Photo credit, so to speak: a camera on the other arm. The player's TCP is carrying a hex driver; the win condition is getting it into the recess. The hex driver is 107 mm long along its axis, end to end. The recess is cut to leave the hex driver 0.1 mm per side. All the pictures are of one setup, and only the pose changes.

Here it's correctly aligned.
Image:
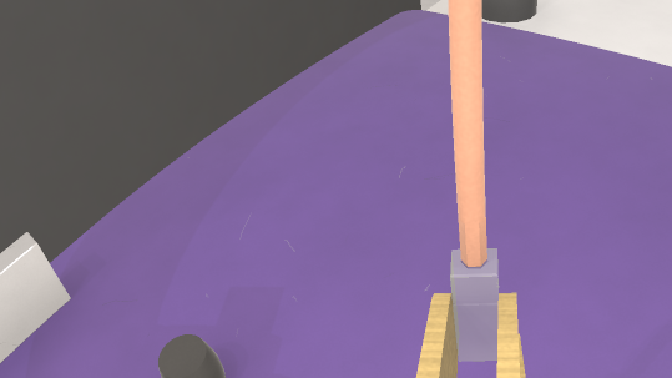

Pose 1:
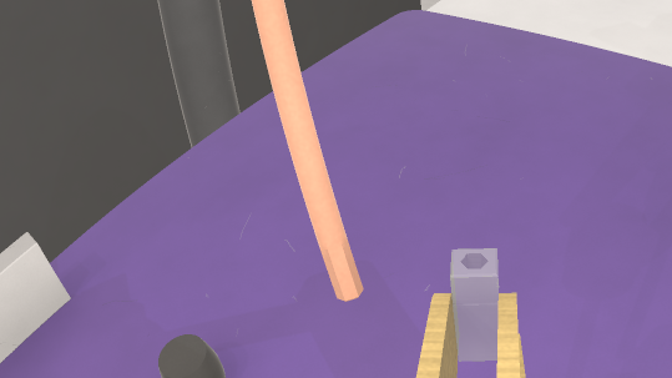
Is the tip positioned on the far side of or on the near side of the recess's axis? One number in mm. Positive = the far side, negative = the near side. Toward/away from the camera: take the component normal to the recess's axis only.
-7.1
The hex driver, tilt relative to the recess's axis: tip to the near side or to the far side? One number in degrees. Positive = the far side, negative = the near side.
-15.9
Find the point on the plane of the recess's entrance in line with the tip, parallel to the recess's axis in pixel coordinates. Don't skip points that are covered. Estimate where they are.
(353, 304)

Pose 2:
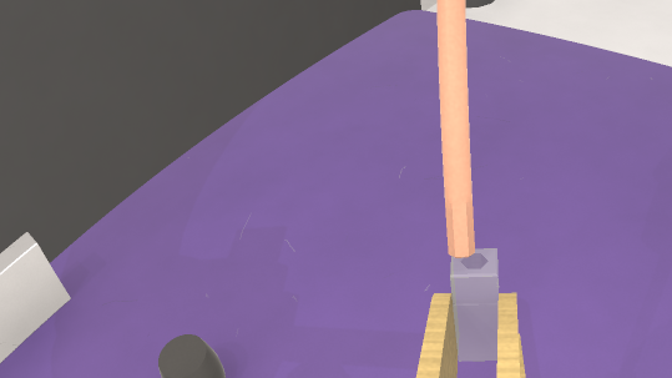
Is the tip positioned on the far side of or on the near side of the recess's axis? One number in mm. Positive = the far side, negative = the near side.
-1.0
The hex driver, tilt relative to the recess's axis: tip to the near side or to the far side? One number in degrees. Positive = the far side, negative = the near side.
-21.4
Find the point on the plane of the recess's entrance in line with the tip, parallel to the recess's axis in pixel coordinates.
(462, 265)

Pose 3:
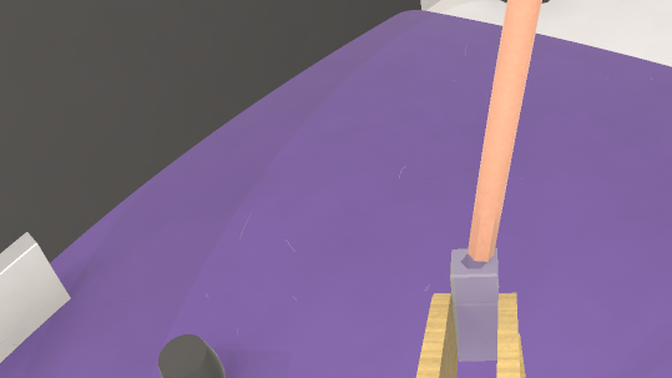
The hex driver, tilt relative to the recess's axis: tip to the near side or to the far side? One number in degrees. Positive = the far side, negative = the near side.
2.2
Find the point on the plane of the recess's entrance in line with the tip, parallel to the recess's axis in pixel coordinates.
(480, 260)

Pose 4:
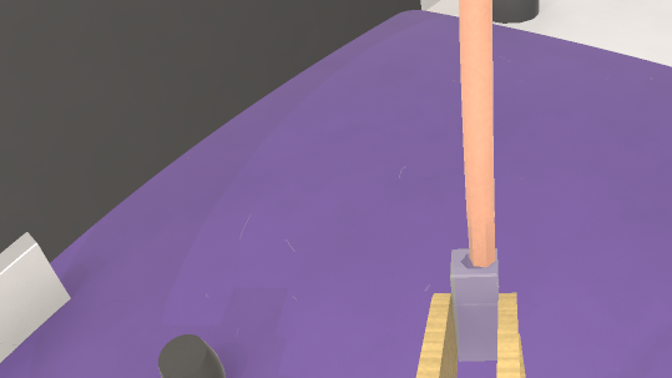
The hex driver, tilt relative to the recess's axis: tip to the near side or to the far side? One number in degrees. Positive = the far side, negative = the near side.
0.3
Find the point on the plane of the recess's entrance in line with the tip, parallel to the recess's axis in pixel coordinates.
(482, 261)

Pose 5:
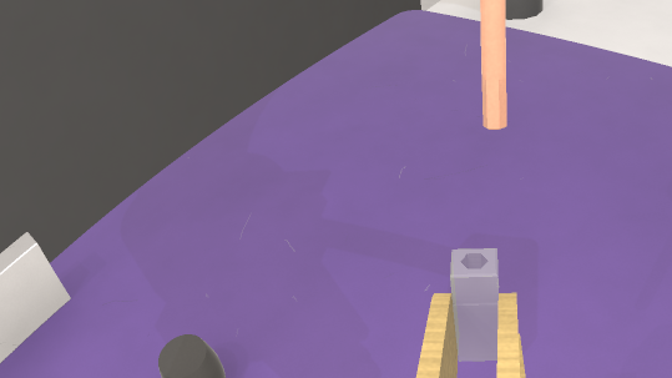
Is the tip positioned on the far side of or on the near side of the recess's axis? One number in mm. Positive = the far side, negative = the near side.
23.1
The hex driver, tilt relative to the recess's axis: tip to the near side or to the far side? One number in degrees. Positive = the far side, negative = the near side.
-13.0
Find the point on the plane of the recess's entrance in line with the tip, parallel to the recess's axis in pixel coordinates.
(495, 190)

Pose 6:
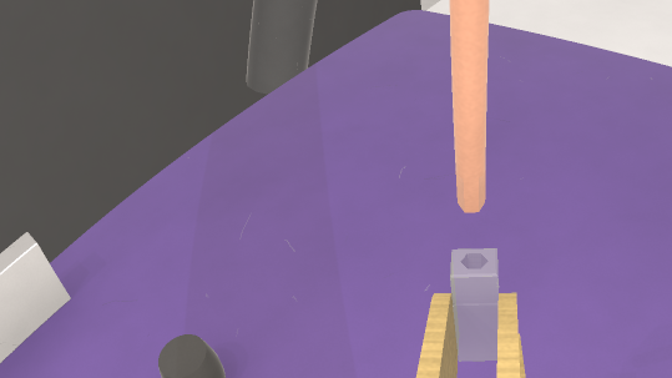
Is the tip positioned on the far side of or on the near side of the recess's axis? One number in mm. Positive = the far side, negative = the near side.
1.8
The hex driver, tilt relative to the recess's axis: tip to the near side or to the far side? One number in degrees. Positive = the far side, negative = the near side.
20.7
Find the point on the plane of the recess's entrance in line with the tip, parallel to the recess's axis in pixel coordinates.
(474, 254)

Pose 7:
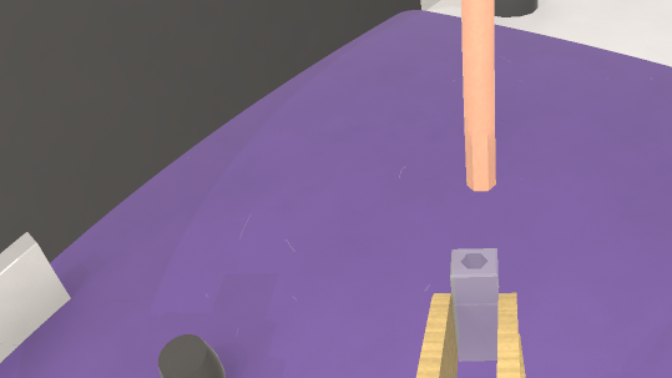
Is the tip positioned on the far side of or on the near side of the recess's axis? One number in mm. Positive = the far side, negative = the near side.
-1.2
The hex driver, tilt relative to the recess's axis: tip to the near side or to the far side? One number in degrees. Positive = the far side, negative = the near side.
-5.0
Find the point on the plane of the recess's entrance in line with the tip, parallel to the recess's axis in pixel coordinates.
(484, 264)
